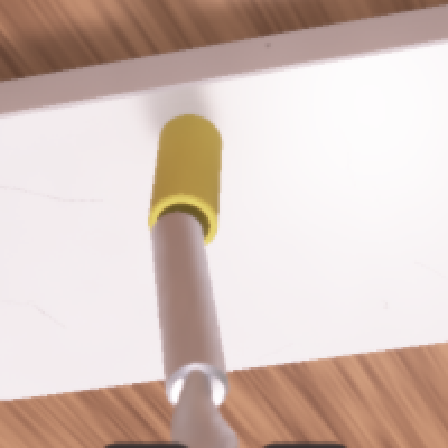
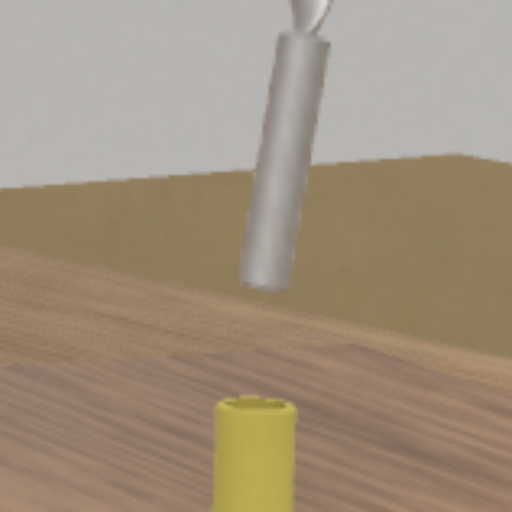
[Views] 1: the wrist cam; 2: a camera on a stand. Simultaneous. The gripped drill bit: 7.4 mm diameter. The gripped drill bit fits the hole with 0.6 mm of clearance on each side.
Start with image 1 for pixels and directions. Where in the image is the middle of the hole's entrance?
(183,225)
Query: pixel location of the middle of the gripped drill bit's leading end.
(176,232)
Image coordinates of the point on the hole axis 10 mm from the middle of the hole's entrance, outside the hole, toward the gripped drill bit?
(179,264)
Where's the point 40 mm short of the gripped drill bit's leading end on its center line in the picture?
(201,413)
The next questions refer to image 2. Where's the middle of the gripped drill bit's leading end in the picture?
(262,288)
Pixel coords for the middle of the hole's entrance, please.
(256,404)
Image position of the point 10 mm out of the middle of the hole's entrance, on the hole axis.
(258,333)
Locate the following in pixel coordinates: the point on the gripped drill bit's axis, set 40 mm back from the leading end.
(309,6)
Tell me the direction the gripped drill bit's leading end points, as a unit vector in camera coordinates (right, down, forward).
[-0.18, 0.98, 0.11]
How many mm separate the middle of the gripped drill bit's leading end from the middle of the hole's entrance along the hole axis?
14.9 mm
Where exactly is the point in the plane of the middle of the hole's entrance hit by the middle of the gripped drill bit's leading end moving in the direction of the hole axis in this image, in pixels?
(258,392)
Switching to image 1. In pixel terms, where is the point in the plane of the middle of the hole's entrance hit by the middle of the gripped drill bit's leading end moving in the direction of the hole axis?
(182,174)
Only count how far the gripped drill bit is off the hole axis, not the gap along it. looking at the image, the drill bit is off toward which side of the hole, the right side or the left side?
the left side
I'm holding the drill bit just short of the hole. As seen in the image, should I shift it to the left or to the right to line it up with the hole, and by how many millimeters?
To the right, 0.9 mm
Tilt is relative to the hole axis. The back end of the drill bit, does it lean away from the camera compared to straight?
No
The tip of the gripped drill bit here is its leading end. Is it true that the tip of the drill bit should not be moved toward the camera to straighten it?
No
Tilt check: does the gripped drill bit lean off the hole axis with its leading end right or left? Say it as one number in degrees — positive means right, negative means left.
-7
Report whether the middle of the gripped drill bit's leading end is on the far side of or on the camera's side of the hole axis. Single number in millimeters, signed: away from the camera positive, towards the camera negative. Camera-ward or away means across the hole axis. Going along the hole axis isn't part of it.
-9.2
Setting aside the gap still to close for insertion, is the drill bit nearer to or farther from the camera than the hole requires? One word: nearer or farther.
nearer
